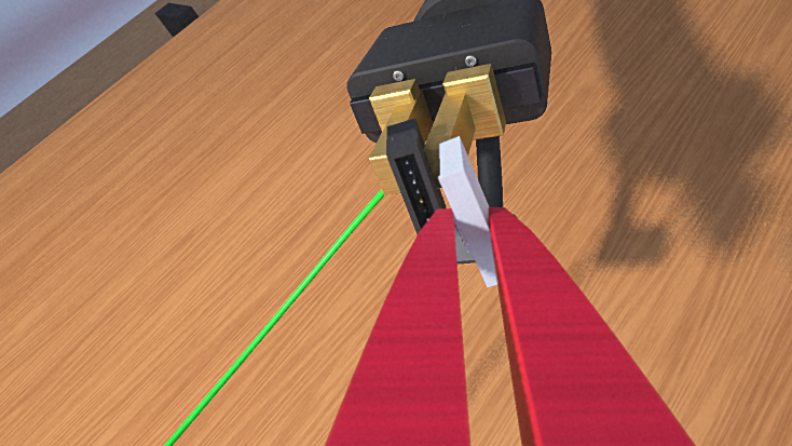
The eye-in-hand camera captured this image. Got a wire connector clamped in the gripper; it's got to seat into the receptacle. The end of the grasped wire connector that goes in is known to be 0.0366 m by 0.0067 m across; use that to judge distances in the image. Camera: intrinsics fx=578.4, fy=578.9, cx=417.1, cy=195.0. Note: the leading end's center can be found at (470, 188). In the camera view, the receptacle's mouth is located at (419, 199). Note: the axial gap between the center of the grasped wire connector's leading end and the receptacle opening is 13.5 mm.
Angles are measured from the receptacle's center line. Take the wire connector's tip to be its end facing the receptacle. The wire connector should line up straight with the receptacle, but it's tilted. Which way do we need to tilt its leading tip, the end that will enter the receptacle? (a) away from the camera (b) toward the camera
b
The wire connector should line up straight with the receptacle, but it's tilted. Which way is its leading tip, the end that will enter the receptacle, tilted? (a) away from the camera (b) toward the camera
a
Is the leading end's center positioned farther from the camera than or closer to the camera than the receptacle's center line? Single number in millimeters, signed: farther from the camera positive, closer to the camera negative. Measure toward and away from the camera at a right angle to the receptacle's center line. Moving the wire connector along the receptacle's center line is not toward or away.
-10
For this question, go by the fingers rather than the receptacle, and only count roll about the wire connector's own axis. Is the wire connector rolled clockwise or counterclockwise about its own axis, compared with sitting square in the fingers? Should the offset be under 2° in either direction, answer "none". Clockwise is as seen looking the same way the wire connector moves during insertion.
Counterclockwise
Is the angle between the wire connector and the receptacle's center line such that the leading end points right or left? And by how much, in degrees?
2° right
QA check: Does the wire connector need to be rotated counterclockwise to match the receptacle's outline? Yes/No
No
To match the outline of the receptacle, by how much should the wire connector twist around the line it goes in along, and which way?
Clockwise, 6°.
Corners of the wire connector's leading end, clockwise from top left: (439, 143), (459, 135), (499, 230), (480, 237)
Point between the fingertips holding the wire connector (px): (470, 214)
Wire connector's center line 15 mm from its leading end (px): (473, 209)
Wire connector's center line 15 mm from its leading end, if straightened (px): (475, 214)
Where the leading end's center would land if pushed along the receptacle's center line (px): (466, 167)
